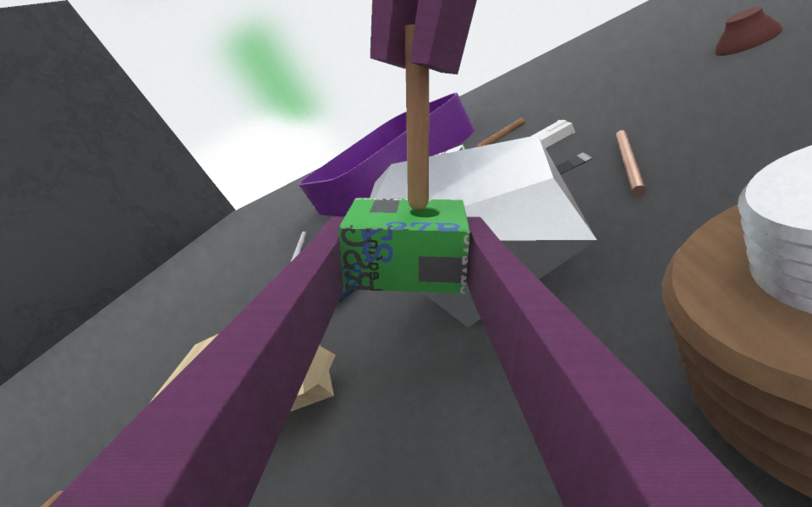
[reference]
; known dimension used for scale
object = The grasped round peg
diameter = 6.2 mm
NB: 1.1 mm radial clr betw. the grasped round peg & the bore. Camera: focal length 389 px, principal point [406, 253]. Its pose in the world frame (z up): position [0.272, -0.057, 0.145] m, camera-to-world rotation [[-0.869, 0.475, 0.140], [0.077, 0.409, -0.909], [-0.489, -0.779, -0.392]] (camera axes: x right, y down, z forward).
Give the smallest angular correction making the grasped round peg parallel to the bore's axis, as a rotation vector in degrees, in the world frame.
[-2, -1, -1]

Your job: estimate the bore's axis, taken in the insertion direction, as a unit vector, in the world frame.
[0.49, -0.03, -0.87]

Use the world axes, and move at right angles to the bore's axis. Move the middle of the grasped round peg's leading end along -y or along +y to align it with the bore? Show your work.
Move right ≈ 2.0 mm, along [-0.87, 0.12, -0.49]
Move to the far side ≈ -1.4 mm, along [-0.12, -0.99, -0.03]
y: 2.0 × 0.12 + -1.4 × -0.99 = 1.6 mm
Answer: +y

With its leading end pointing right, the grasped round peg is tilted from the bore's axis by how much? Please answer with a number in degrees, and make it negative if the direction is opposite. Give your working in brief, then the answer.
Leading end at [418, 209]
30 mm back along its center line: [417, 102]
If it were straight, that would be at [419, 102]
The difference has a component of 1.9 px left
At about 3.76 px/mm, that's 1.9 / 3.76 = 0.5 mm
Its tail end leans asin(0.5 / 30) = 1° that way, so its leading end points right
Answer: 1

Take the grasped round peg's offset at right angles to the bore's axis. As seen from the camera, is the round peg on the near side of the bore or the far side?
far

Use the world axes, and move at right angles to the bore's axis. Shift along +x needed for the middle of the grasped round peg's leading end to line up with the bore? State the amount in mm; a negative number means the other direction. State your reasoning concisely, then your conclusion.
Move right ≈ 2.0 mm, along [-0.87, 0.12, -0.49]
Move to the far side ≈ -1.4 mm, along [-0.12, -0.99, -0.03]
x: 2.0 × -0.87 + -1.4 × -0.12 = -1.6 mm
Answer: -1.6

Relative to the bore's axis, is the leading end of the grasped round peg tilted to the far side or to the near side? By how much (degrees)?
near side, 2°

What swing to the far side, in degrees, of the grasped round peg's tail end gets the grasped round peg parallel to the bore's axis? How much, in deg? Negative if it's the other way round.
-2

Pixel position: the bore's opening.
[425, 212]

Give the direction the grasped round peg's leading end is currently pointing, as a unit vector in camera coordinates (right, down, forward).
[0.02, 0.92, 0.40]

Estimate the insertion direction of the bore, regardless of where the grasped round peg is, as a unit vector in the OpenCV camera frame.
[0.00, 0.90, 0.44]

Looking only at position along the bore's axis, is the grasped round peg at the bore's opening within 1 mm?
yes

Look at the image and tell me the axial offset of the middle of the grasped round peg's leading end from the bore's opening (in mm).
0.2 mm

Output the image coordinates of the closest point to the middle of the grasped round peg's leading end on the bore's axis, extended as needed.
[425, 211]

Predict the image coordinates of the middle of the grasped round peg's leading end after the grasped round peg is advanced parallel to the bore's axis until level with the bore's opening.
[418, 210]
